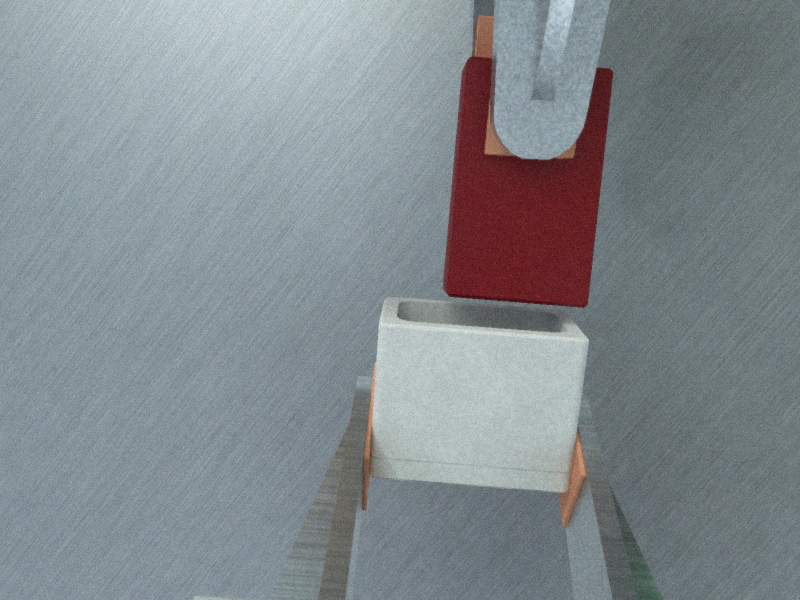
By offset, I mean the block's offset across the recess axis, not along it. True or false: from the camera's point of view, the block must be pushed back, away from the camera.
False
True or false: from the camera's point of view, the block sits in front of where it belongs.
False
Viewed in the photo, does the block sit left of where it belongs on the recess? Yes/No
No
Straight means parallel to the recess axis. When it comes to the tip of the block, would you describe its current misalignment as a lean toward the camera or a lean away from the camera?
Toward
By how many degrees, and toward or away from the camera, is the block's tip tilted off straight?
7 degrees, toward the camera.
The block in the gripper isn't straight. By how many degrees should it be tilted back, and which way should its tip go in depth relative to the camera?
7°, tip away from the camera
